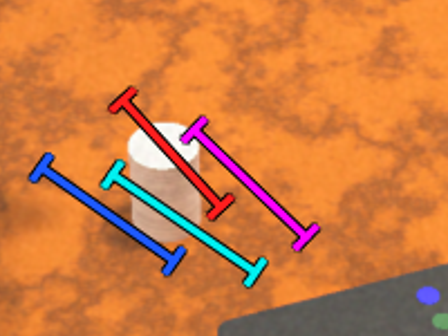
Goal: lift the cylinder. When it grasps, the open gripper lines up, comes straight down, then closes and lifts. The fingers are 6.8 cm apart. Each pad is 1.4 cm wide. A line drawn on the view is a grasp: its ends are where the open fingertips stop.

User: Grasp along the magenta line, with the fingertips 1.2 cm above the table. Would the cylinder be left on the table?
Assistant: Yes.
